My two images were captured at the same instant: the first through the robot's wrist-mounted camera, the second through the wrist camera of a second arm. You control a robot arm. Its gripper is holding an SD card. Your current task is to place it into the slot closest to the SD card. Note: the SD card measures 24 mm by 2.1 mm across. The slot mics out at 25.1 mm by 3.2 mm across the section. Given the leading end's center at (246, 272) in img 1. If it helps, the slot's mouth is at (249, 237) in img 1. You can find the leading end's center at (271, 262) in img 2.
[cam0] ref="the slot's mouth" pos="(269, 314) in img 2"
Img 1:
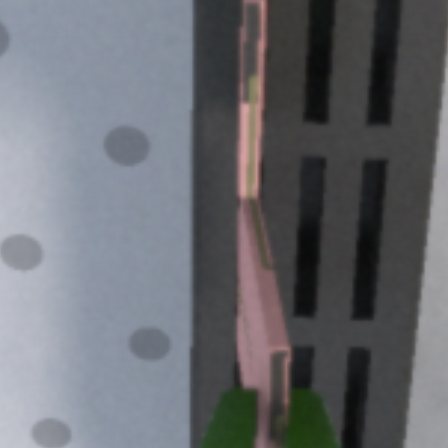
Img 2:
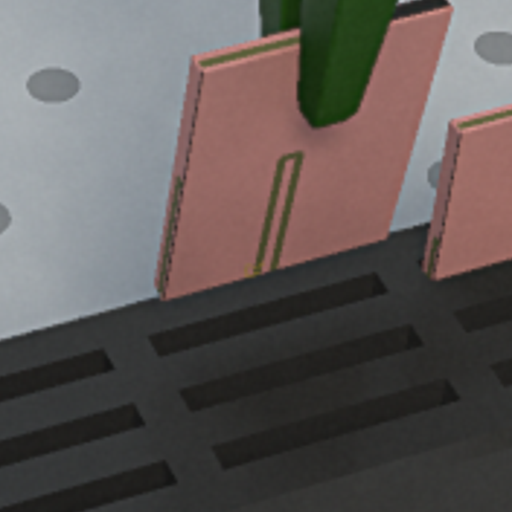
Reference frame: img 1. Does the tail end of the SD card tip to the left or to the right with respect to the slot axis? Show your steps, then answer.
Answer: Leading end at (246, 272)
30 mm back along its center line: (273, 428)
If it were straight, that would be at (236, 430)
The difference has a component of 36.7 px to the right
At about 9.35 px/mm, that's 36.7 / 9.35 = 3.9 mm
Its tail end leans asin(3.9 / 30) = 7° that way, so its leading end points to the left
Answer: right
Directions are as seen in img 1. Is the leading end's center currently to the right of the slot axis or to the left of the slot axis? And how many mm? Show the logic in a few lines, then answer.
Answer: Leading end at (246, 272), slot at (249, 237)
Gap along the axis ≈ 7.3 mm
Pushed straight in, it lands at (248, 240)
Its miss has a component of 0.1 px to the left
Scale that way ≈ 7.69 px/mm
Offset = 0.1 / 7.69 = 0.0 mm
Answer: 0.0 mm
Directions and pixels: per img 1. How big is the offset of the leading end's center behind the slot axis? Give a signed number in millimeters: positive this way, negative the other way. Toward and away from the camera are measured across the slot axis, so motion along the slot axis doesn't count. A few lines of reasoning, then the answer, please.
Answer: Img 1: leading end at (246, 272), slot at (249, 237)
Img 2: leading end at (271, 262), slot at (269, 314)
Let g be the gap along the axis, d the offset away from img 1's camera, and s the offset to the right in img 1
s ≈ 0.0 mm
In img 1 it looks 4.3 mm out along the axis: 0.54 g + 0.84 d = 4.3
In img 2 it looks 5.0 mm out along the axis: 0.7 g - 0.33 d - 0.63 s = 5.0
Solving: g = 7.3 mm, d = 0.4 mm
Answer: 0.4
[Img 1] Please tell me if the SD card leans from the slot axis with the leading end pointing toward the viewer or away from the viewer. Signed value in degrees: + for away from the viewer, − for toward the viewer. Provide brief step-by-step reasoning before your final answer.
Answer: If it were straight, the SD card would be seen about 34° from end-on
It's seen about 34° from end-on
Its tail end leans 34 - 34 = 0°
Answer: 0
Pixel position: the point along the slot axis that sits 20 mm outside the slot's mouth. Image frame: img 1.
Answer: (243, 330)
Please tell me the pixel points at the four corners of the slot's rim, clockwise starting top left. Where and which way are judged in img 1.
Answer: (239, 153), (264, 154), (258, 316), (234, 315)
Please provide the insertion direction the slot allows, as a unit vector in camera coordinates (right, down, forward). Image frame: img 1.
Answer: [0.01, -0.50, 0.86]
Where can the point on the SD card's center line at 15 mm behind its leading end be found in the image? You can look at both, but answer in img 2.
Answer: (294, 161)
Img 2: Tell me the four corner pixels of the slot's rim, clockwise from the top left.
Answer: (146, 335), (375, 271), (389, 292), (159, 357)
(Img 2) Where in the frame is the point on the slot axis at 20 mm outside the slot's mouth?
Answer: (285, 164)
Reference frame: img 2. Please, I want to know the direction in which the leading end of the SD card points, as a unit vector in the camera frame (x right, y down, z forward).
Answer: [-0.05, 0.53, 0.84]
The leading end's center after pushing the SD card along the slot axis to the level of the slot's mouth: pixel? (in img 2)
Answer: (265, 314)
